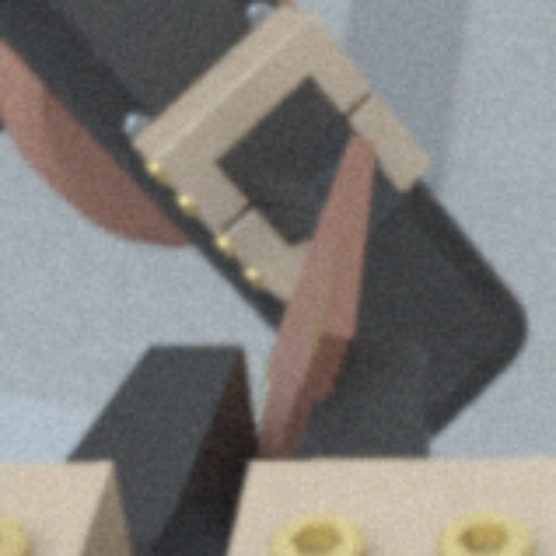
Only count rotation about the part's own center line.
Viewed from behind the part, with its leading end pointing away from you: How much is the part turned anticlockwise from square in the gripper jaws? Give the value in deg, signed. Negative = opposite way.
-23
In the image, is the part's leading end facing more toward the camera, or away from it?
Away
